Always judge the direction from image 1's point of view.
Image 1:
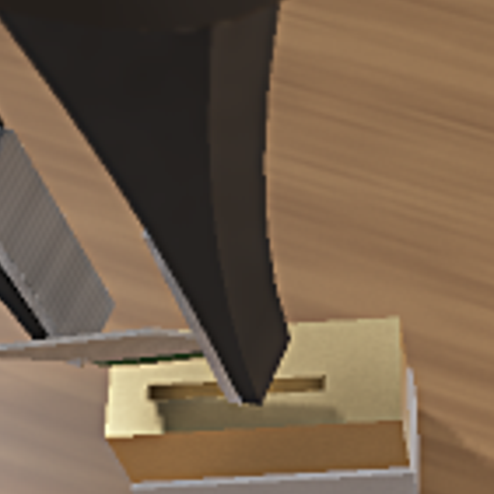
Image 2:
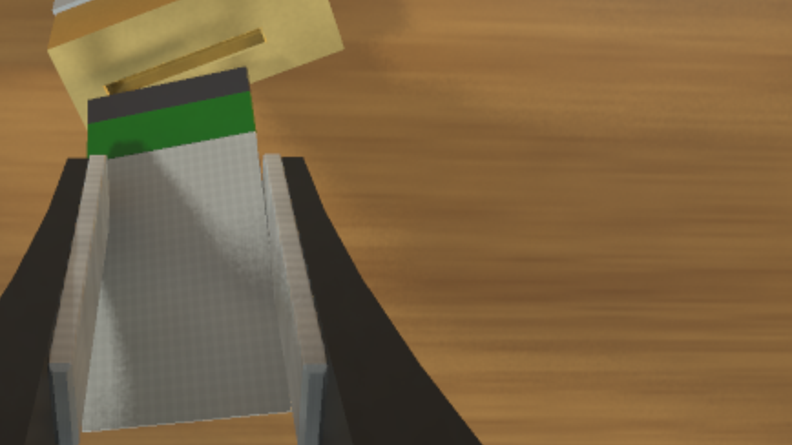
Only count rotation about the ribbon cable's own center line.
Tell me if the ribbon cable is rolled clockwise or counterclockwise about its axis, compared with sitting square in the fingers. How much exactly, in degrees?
counterclockwise, 17°
